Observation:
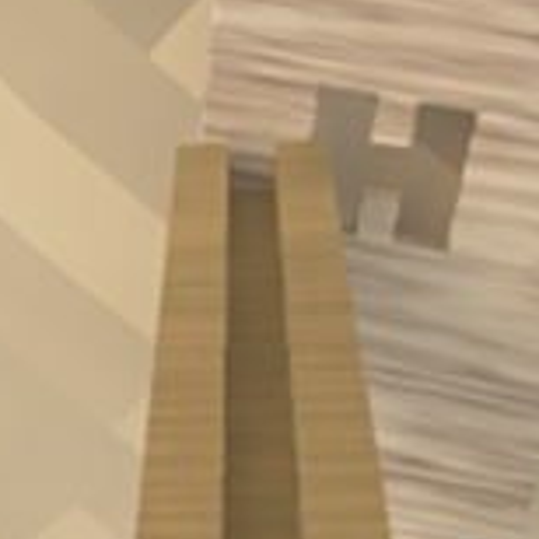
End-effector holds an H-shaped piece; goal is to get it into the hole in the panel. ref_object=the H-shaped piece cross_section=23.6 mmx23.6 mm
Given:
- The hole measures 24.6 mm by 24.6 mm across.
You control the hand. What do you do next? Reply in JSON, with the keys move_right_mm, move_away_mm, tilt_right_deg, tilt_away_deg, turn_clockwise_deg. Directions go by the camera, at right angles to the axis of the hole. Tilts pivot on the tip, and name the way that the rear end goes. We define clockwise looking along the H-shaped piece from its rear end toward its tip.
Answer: {"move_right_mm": 18.7, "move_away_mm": -11.5, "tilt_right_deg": -10, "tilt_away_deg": 2, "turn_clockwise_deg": 9}

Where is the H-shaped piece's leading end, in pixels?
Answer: (253, 210)

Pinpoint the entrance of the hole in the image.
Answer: (384, 172)

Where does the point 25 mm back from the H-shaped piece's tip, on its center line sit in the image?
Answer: (255, 281)

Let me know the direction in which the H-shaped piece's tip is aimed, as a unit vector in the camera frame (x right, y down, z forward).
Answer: [0.02, -0.47, 0.88]

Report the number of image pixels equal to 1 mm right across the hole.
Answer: 6.3

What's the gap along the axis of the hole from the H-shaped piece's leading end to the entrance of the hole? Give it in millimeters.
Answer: 2.9 mm

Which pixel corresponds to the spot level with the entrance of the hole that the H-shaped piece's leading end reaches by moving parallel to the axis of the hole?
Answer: (255, 203)

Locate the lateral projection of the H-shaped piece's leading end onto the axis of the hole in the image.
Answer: (383, 179)

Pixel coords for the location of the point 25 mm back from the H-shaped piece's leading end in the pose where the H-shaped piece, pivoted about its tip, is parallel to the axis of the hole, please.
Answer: (226, 279)
